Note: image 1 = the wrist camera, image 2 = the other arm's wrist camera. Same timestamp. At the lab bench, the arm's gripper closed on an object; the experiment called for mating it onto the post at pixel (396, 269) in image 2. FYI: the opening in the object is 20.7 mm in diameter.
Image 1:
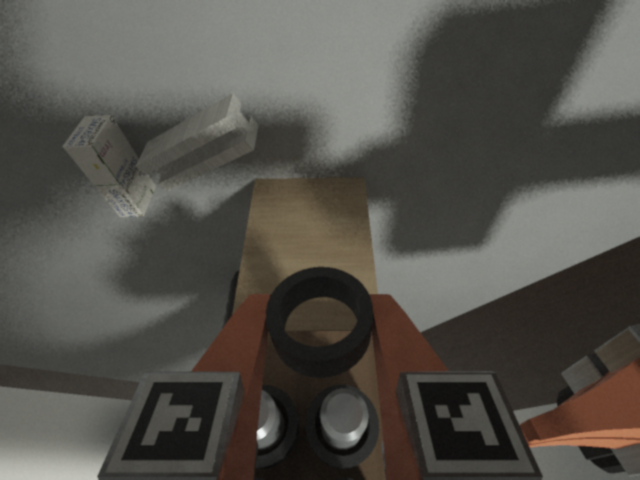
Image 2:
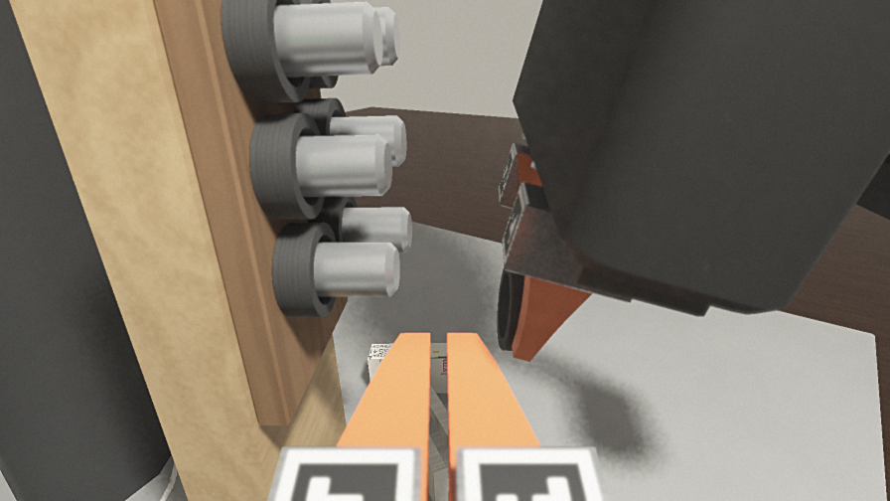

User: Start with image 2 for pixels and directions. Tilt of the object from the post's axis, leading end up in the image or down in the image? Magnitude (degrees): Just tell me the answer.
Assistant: Up, 4.6 deg

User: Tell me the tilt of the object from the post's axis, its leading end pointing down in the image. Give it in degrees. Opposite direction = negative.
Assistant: -4.6

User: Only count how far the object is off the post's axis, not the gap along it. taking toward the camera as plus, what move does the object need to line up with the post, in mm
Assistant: +13.8 mm

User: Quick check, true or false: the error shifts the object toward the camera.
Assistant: False

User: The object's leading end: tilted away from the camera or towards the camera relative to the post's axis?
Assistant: Towards

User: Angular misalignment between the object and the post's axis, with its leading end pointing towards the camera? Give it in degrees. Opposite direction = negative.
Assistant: 5.7
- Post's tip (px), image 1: (344, 412)
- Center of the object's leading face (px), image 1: (321, 328)
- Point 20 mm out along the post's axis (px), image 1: (347, 399)
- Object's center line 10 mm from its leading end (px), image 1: (319, 309)
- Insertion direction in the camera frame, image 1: [0.02, 0.60, 0.80]
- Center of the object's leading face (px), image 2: (503, 305)
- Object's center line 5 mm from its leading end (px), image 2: (519, 306)
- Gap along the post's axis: 31.5 mm
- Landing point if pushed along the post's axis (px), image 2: (403, 304)
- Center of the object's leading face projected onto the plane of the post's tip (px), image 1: (322, 363)

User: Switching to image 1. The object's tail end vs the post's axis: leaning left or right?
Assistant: Left

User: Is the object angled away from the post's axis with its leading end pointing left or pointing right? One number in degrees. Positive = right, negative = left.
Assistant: 2.8

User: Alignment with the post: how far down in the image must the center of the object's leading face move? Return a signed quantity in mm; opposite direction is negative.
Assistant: 16.0

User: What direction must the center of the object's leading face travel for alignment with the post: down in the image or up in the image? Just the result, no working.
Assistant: Down
